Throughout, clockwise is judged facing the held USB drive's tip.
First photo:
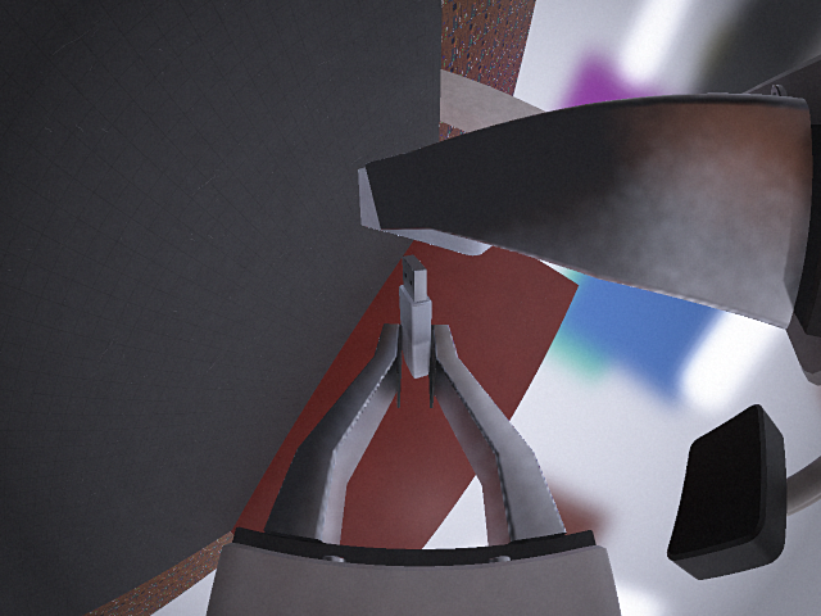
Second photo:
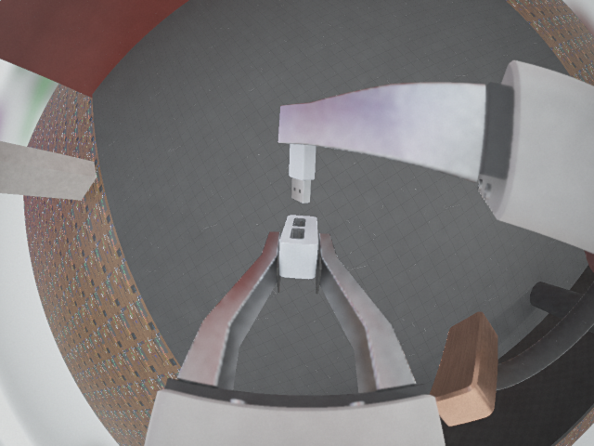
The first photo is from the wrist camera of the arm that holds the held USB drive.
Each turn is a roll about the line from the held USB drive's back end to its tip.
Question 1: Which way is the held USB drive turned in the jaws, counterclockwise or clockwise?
Counterclockwise
